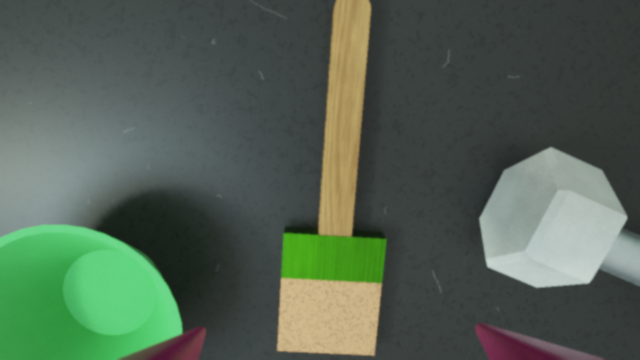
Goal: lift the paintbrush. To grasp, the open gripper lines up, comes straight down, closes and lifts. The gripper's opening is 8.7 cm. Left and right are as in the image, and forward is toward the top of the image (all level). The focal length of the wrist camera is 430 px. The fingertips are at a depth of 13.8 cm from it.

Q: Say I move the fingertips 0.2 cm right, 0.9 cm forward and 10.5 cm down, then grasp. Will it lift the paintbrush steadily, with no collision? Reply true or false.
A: false

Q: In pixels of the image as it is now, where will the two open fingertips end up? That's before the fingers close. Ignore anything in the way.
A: [253, 216] and [409, 215]
